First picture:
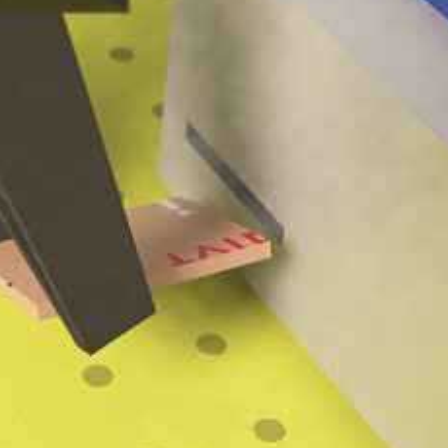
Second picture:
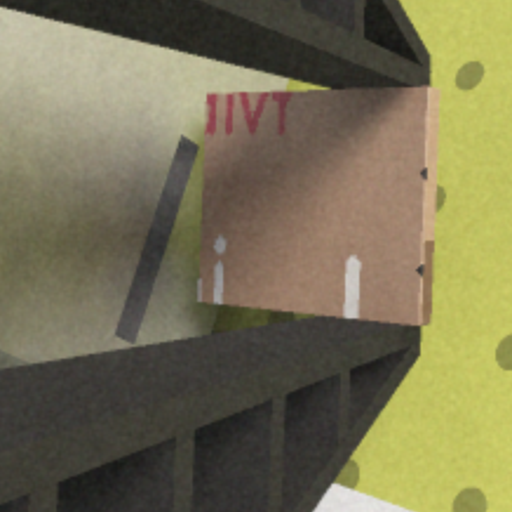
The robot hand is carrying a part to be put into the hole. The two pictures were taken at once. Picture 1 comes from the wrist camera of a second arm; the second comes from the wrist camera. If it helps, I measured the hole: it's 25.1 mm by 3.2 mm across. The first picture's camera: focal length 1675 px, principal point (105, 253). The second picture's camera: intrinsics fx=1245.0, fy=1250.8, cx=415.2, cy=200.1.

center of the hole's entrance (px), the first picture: (233, 182)
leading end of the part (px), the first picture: (226, 224)
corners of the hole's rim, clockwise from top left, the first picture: (187, 120), (284, 228), (281, 247), (185, 139)
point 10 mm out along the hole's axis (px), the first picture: (167, 201)
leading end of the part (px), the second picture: (207, 197)
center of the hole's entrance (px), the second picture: (158, 237)
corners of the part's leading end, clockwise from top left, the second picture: (205, 93), (218, 95), (210, 300), (196, 301)
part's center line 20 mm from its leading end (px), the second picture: (339, 202)
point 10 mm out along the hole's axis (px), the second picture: (221, 237)
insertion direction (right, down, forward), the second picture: [-0.82, 0.01, 0.58]
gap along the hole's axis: 4.3 mm
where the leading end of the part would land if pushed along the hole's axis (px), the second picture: (181, 198)
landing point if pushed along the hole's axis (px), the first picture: (254, 215)
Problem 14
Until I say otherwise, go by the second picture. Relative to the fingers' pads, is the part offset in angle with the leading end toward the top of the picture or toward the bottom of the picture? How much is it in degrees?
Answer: 0°
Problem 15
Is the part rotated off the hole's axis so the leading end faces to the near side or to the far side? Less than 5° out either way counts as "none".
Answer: none
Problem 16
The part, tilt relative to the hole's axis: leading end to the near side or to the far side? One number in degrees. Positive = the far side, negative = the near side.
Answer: 1
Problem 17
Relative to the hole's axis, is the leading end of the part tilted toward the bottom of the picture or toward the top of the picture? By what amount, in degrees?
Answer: 2° up
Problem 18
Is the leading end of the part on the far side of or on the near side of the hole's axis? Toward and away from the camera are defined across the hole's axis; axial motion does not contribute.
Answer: far side
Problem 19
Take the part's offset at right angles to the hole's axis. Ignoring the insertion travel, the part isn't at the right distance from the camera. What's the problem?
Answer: It's too far from the camera.
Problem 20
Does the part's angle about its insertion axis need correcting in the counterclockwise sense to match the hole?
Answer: No.
